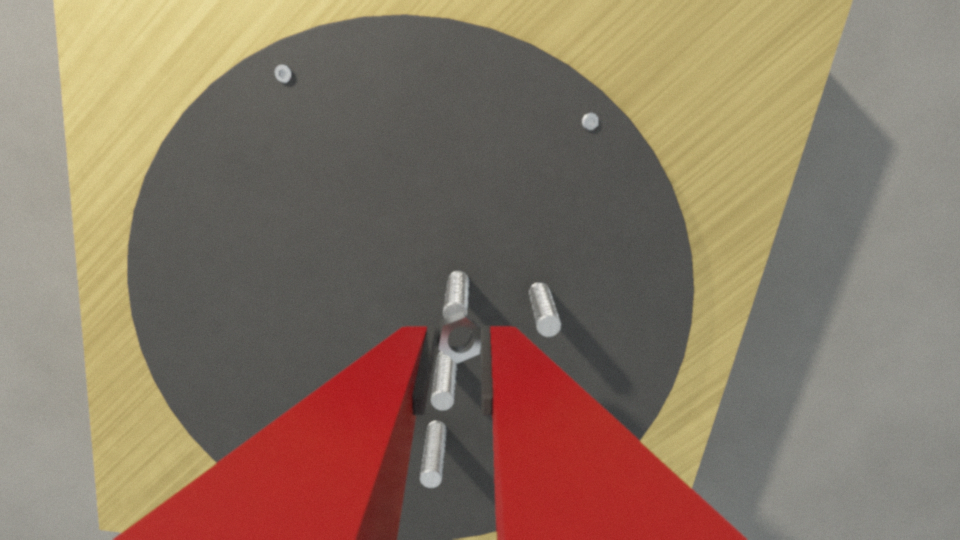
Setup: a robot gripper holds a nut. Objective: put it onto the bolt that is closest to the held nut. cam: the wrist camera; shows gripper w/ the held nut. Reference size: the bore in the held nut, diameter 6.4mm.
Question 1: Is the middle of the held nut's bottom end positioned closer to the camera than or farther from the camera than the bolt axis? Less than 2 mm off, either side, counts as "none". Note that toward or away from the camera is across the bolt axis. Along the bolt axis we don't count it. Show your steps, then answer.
Leading end at [457, 333], bolt at [455, 313]
Gap along the axis ≈ 3.4 mm
Pushed straight on, it lands at [457, 327]
Its miss has a component of 14.0 px farther from the camera
Scale that way ≈ 3.77 px/mm
Offset = 14.0 / 3.77 = 3.7 mm
=> farther
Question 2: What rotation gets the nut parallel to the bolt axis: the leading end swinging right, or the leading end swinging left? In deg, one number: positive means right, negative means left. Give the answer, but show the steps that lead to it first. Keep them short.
Leading end at [457, 333]
10 mm back along its center line: [465, 346]
If it were straight, that would be at [455, 353]
The difference has a component of 8.7 px right
At about 4.52 px/mm, that's 8.7 / 4.52 = 1.9 mm
Its back end leans asin(1.9 / 10) = 11° that way, so its leading end points left
=> +11
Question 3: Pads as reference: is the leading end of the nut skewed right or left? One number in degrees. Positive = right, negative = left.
-12
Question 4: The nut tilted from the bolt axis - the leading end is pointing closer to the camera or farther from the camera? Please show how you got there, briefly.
Leading end at [457, 333]
10 mm back along its center line: [465, 346]
If it were straight, that would be at [455, 353]
The difference has a component of 6.8 px closer to the camera
At about 4.06 px/mm, that's 6.8 / 4.06 = 1.7 mm
Its back end leans asin(1.7 / 10) = 10° that way, so its leading end points farther from the camera
=> farther
